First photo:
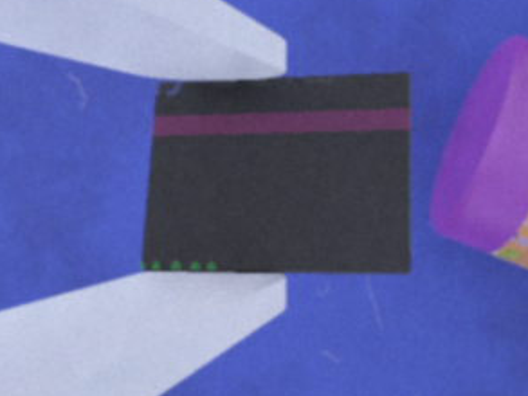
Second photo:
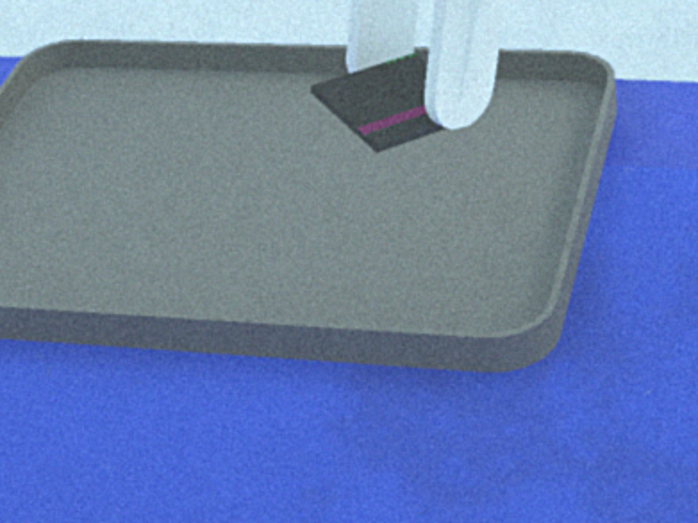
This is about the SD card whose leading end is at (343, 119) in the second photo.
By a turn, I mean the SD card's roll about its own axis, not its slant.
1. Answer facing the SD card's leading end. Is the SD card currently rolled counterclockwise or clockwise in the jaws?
Clockwise
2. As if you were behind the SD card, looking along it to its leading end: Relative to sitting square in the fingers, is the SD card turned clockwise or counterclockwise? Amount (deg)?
Counterclockwise, 16 degrees
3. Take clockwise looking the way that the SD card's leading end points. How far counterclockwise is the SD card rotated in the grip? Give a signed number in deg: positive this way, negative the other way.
16
